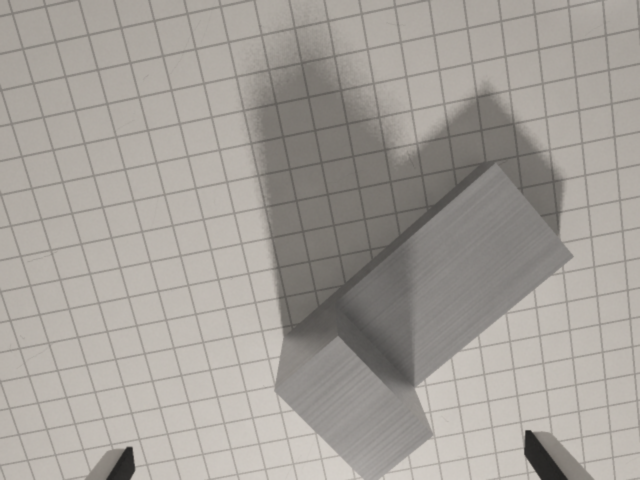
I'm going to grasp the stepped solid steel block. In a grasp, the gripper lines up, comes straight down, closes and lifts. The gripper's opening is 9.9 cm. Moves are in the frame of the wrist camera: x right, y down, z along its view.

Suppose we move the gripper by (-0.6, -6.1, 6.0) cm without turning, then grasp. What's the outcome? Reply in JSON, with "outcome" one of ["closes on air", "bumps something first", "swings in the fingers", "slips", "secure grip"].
{"outcome": "closes on air"}

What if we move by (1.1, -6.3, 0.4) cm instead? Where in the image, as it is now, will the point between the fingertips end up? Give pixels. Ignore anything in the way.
(370, 204)

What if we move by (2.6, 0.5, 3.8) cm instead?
(405, 414)

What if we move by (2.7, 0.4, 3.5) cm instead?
(411, 415)
